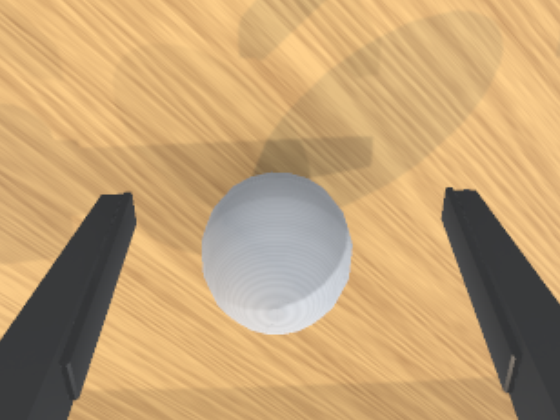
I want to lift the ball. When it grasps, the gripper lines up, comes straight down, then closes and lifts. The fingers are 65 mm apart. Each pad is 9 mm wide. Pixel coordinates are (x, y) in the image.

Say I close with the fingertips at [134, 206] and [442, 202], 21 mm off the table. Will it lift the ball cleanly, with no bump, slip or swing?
No.
